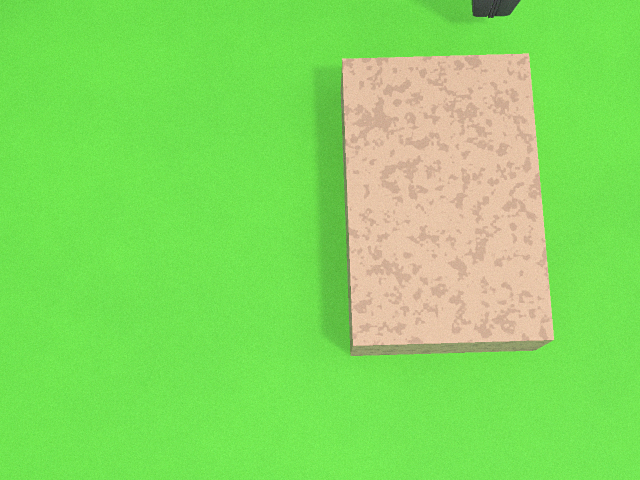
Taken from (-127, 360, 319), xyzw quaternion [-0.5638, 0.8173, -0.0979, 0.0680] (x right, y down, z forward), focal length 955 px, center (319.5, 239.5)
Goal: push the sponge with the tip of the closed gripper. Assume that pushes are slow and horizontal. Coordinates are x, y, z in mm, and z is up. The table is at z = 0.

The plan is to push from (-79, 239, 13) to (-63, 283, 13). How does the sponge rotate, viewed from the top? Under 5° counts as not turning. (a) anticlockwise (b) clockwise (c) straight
c
